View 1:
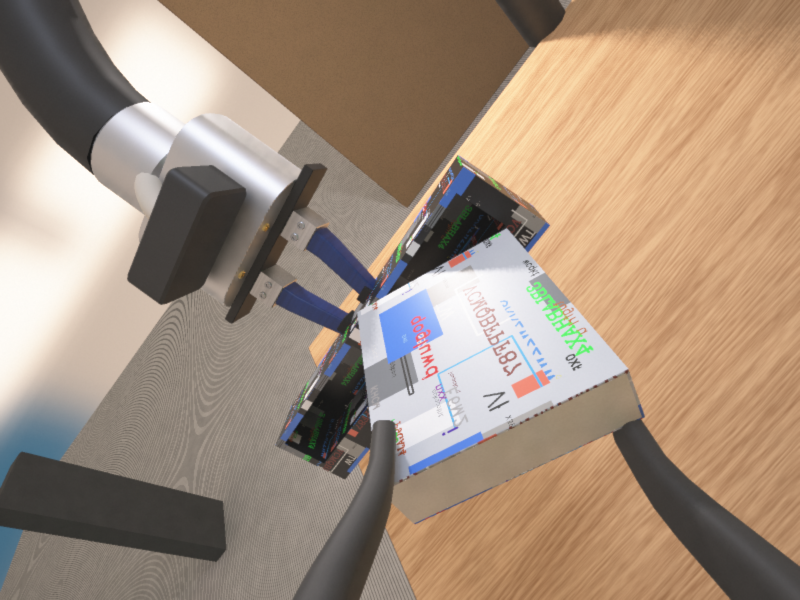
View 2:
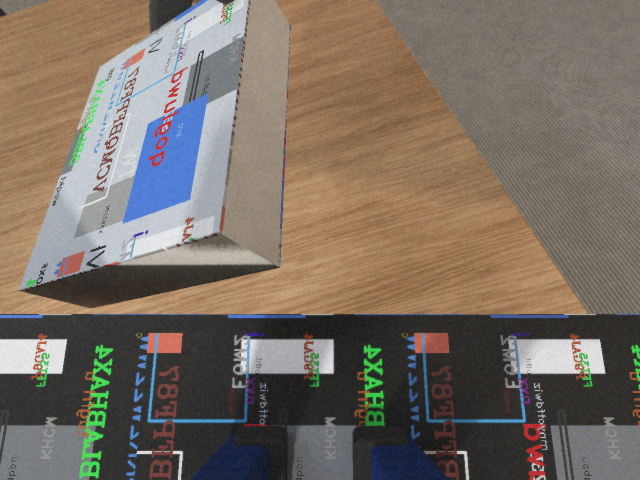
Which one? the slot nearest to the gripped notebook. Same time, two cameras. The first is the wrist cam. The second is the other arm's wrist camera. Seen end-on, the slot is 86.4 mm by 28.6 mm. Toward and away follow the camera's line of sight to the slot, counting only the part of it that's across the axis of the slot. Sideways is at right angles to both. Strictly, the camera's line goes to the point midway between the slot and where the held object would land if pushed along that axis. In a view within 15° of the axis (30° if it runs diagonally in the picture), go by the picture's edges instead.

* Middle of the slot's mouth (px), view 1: (430, 279)
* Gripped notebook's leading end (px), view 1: (440, 288)
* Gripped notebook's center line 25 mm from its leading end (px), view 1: (453, 317)
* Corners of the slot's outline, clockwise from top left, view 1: (456, 192), (505, 225), (408, 352), (363, 327)
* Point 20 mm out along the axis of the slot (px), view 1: (430, 296)
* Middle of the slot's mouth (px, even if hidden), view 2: (135, 316)
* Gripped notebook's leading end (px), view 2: (139, 280)
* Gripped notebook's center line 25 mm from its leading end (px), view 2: (155, 205)
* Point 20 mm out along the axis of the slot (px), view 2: (143, 244)
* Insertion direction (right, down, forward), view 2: [0.00, 0.97, -0.22]
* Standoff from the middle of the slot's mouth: 10.3 mm
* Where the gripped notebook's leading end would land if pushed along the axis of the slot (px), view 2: (135, 316)
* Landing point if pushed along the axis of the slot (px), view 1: (440, 280)
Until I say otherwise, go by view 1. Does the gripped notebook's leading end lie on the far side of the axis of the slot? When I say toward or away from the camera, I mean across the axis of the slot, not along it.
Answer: Yes
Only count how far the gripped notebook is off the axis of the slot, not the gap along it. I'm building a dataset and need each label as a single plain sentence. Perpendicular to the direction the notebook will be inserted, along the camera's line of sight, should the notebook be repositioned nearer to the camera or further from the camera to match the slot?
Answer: It should be repositioned nearer to the camera.
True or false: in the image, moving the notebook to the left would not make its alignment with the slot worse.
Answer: True
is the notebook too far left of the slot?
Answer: no
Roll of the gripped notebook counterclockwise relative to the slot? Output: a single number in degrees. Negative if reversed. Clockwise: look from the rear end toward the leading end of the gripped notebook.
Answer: -28
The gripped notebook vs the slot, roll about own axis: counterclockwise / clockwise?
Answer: Clockwise
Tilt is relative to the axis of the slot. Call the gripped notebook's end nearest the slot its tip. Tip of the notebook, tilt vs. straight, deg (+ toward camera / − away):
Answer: 8°
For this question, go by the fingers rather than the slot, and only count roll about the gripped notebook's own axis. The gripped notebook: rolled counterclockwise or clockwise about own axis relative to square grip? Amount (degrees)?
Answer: 27° counterclockwise
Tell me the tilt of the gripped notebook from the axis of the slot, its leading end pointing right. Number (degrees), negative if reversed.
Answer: -11
